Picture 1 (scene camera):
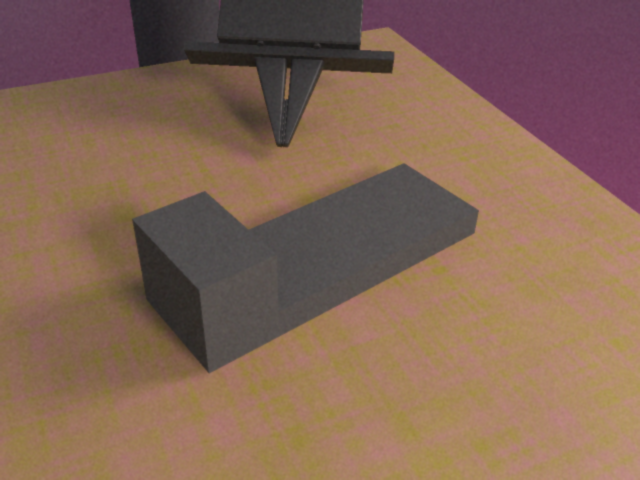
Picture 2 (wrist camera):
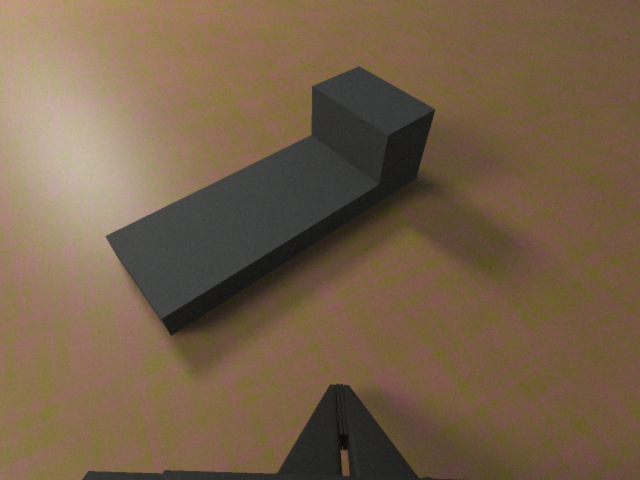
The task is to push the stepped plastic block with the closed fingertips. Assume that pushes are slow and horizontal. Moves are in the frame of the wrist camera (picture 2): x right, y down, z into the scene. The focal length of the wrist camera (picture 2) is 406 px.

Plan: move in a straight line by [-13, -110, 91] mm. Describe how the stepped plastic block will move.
It slides along with almost no turn.
